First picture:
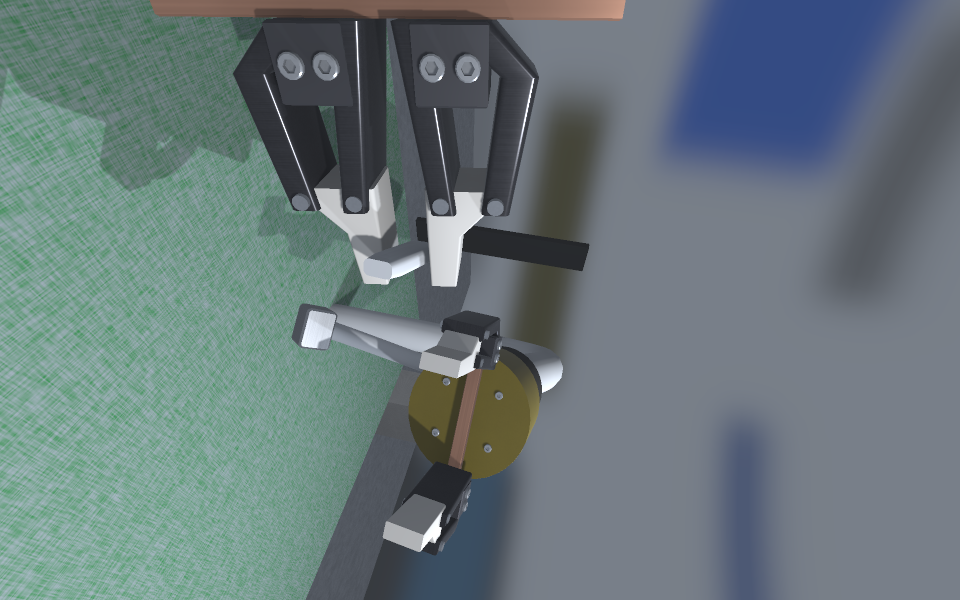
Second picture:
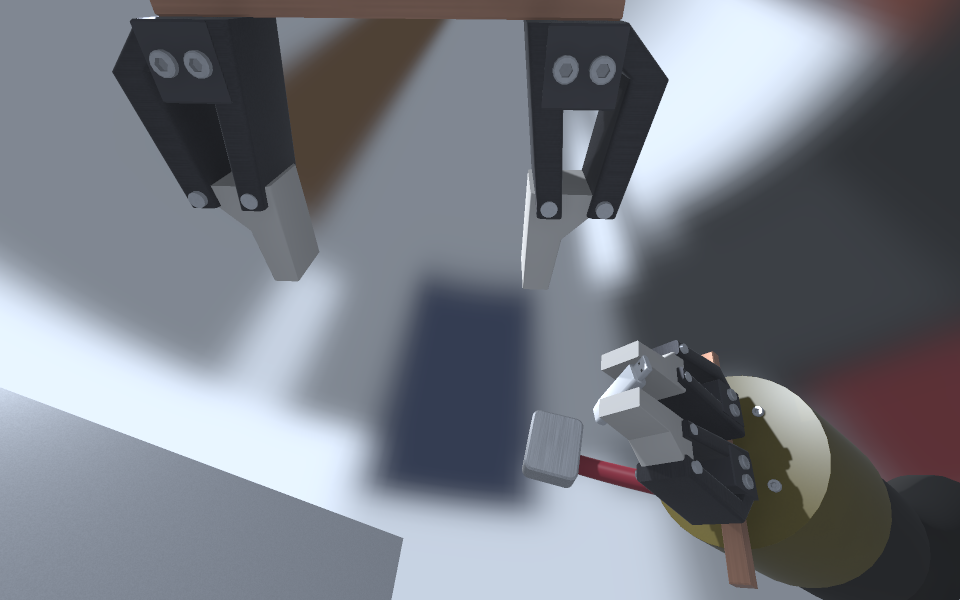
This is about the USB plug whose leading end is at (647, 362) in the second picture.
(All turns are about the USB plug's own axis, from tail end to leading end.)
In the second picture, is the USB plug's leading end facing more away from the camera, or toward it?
toward
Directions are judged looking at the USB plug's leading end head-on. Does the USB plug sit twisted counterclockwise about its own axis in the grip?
yes
